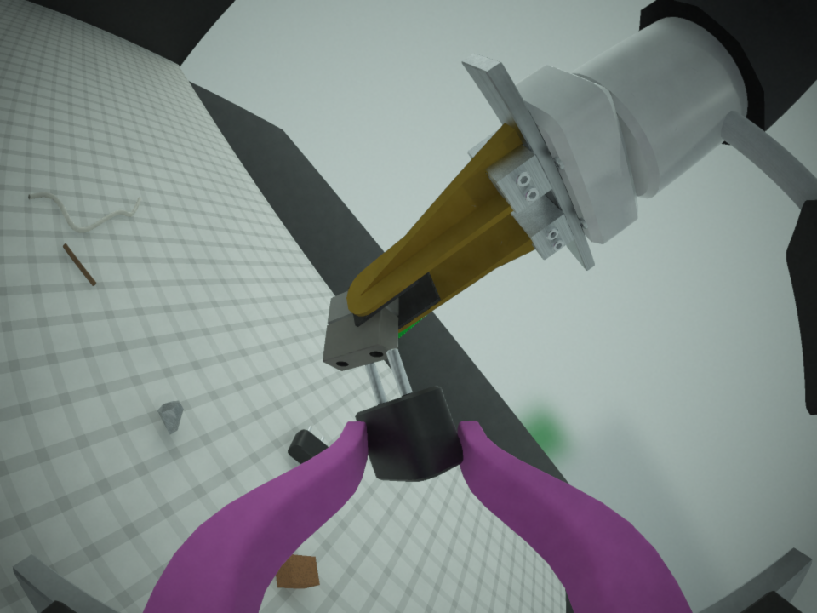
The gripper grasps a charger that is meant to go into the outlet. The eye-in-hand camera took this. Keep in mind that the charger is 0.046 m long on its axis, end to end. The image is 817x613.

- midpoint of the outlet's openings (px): [358, 359]
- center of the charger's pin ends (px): [379, 357]
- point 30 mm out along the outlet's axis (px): [354, 429]
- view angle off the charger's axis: 82°
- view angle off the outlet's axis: 66°
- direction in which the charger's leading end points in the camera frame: [-0.32, -0.91, 0.25]
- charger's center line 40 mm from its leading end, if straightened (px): [376, 462]
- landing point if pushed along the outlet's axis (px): [380, 345]
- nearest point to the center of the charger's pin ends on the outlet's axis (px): [357, 369]

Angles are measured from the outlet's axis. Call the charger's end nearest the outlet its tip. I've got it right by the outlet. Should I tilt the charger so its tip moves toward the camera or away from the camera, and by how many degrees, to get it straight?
Tip away from the camera, 15°

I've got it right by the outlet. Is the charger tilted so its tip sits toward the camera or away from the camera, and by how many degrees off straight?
Tip toward the camera, 15°

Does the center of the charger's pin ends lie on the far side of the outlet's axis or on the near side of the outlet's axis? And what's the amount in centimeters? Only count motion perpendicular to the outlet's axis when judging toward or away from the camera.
near side, 1.4 cm

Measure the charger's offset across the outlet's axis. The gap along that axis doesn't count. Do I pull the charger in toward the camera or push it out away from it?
Push it out away from the camera, 14 mm.

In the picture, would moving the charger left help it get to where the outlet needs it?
Yes

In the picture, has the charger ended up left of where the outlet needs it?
No

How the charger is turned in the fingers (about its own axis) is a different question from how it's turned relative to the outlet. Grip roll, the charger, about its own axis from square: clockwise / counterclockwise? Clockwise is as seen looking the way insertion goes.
clockwise

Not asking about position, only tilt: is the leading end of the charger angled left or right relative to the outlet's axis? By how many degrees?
left, 21°

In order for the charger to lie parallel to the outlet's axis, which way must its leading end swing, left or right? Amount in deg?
right, 21°

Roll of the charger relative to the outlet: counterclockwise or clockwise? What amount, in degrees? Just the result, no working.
counterclockwise, 27°
